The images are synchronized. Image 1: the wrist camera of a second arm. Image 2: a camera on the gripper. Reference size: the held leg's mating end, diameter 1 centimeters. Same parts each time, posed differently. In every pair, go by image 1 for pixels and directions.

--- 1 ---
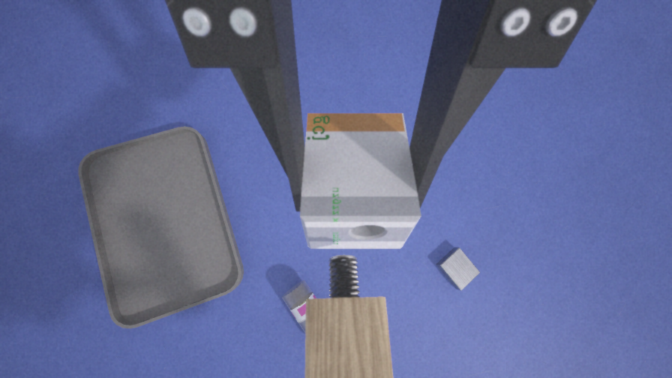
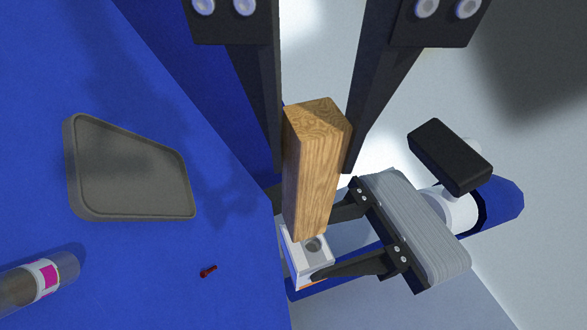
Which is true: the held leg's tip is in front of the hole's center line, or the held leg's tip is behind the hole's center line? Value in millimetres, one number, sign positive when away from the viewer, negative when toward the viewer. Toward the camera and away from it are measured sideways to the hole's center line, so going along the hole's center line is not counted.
4.6
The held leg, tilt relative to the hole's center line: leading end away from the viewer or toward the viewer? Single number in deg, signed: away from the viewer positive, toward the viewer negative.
0

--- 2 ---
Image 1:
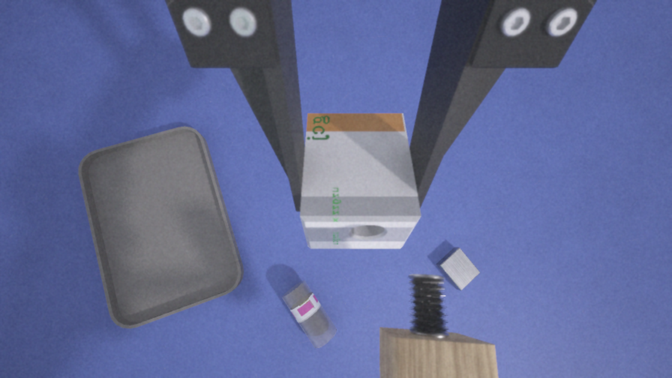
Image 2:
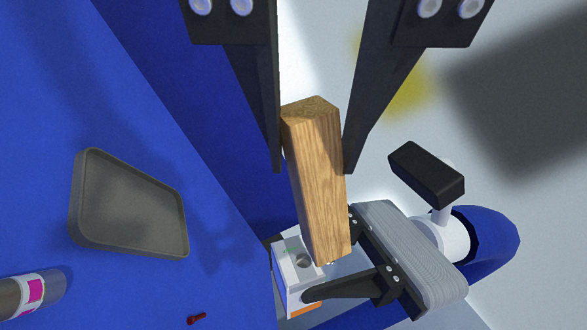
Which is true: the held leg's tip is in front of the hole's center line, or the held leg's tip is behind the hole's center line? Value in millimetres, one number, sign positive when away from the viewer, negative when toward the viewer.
-7.3
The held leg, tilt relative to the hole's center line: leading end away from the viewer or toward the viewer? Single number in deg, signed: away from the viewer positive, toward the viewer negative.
-9
